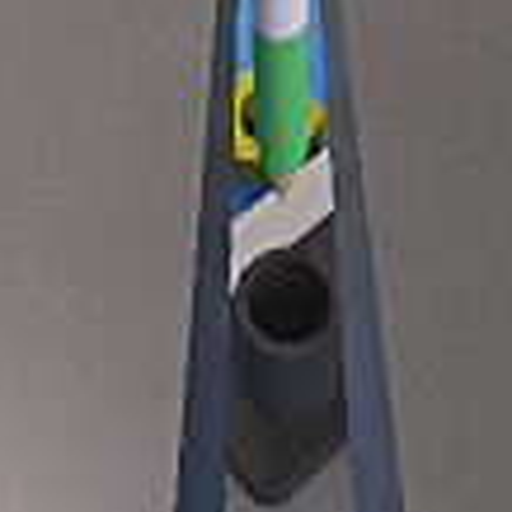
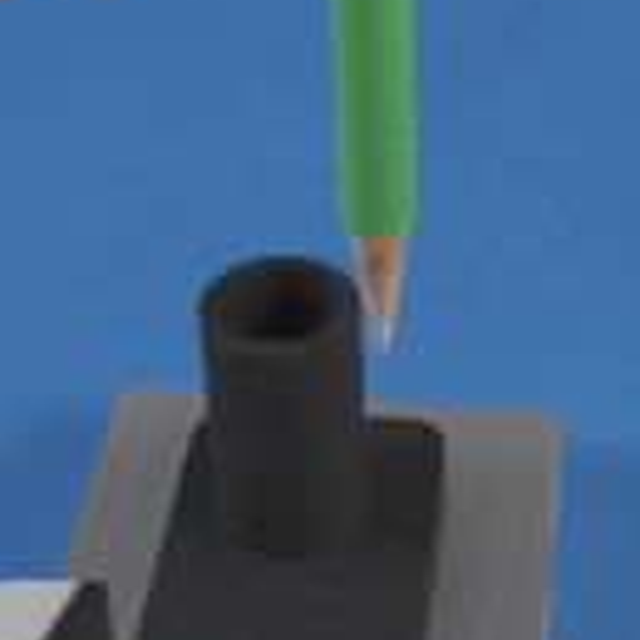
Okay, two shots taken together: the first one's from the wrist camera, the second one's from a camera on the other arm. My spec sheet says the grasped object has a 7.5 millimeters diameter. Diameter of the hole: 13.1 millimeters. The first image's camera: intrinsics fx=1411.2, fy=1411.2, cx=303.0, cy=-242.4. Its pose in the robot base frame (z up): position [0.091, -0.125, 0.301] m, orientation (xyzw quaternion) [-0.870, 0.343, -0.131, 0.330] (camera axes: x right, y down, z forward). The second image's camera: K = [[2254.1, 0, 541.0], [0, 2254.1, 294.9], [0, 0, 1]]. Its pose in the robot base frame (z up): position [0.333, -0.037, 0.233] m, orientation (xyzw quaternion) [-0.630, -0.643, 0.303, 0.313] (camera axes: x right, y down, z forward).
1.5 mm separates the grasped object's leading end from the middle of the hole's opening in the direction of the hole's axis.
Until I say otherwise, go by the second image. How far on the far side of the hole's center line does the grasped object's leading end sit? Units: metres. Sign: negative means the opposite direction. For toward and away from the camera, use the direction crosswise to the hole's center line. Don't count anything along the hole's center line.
-0.0108
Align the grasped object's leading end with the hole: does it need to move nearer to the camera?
No
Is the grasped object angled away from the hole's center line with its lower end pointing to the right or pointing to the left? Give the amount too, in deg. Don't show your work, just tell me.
0 degrees
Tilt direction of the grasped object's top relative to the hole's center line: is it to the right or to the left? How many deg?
0 degrees
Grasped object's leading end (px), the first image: (282, 202)
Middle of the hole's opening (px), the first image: (288, 300)
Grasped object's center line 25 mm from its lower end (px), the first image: (281, 130)
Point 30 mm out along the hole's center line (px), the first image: (287, 218)
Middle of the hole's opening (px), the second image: (279, 301)
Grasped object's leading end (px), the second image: (382, 351)
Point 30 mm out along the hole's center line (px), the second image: (263, 63)
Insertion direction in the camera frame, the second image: [-0.02, 0.78, 0.62]
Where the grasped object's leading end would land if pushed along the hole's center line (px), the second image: (383, 362)
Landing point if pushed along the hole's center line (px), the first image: (282, 206)
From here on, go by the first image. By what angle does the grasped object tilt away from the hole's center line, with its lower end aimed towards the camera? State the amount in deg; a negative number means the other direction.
0
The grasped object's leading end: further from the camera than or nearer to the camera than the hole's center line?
Further
